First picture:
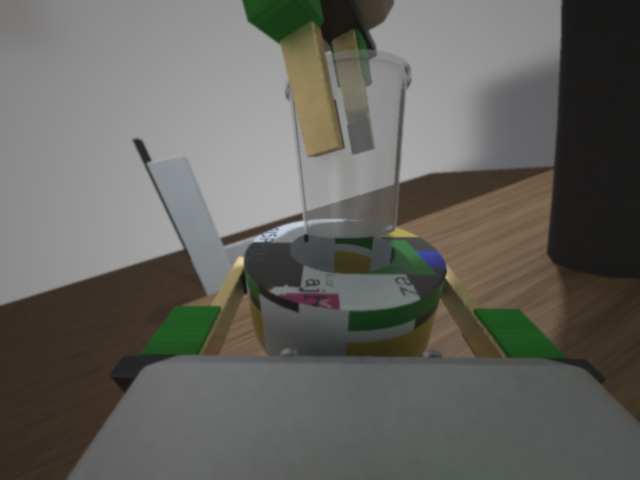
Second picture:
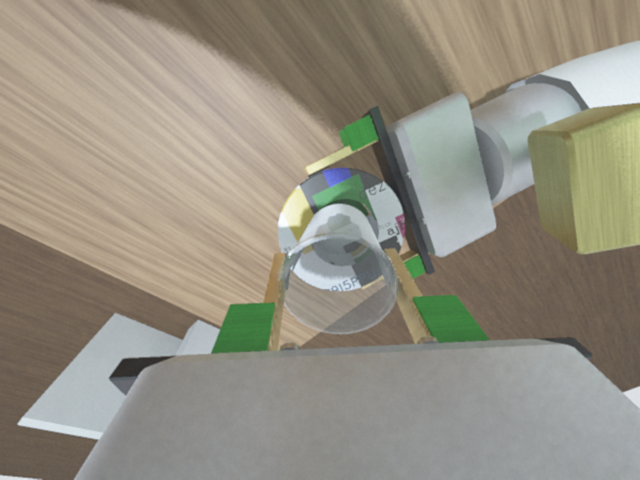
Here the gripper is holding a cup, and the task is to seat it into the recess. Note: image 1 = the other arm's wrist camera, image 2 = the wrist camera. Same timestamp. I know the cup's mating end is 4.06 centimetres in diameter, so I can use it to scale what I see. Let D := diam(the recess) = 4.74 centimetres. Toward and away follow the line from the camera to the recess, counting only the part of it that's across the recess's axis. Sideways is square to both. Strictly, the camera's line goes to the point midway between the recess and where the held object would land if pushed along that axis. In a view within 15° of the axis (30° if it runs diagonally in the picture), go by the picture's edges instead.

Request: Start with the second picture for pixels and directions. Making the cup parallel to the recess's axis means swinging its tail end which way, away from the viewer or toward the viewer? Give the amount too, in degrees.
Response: 3° toward

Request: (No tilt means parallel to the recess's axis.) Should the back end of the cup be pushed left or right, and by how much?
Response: Right, 10°

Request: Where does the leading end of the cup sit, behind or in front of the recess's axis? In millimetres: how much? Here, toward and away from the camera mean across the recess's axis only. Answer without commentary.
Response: 3 mm in front

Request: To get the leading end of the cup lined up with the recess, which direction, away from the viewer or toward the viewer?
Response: Away

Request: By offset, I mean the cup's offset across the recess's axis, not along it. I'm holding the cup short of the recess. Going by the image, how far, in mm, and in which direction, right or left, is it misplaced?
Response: 3 mm, left

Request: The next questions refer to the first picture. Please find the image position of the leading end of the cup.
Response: (348, 228)

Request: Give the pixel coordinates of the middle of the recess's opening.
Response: (341, 246)

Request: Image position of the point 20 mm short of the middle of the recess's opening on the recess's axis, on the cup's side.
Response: (343, 203)

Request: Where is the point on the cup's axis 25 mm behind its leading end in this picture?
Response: (347, 172)

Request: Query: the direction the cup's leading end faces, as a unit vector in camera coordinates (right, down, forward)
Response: [0.05, 0.98, 0.21]

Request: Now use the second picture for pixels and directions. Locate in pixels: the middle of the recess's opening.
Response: (344, 234)

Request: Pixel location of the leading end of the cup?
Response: (339, 234)

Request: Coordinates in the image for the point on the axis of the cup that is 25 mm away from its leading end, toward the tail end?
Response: (338, 252)

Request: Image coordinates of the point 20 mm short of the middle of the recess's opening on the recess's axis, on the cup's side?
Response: (349, 243)

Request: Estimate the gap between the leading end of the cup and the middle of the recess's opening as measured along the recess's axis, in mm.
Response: 8

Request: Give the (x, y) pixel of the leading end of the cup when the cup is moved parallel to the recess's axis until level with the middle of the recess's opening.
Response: (337, 231)

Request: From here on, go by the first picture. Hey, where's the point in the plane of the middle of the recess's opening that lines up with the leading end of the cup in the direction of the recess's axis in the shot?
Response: (348, 244)
